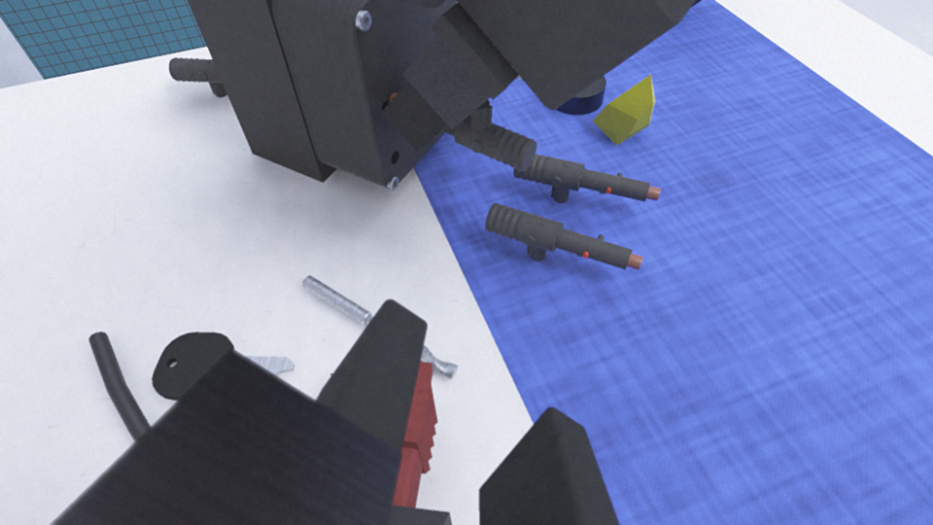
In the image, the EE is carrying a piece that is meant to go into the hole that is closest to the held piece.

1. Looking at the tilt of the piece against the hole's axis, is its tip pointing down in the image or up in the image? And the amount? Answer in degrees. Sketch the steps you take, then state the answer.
Tip at (392, 99)
50 mm back along its center line: (495, 142)
If it were straight, that would be at (498, 133)
The difference has a component of 8.9 px down in the image
At about 2.63 px/mm, that's 8.9 / 2.63 = 3.4 mm
Its tail end leans asin(3.4 / 50) = 4° that way, so its tip points up in the image
Answer: 4 deg up
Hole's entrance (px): (386, 107)
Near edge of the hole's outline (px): (382, 106)
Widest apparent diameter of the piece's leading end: 14 px
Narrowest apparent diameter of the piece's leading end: 7 px
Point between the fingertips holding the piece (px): (416, 115)
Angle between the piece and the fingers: 53 deg
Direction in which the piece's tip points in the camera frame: [-0.85, -0.43, 0.32]
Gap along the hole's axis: 1.4 mm
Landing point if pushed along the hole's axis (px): (390, 98)
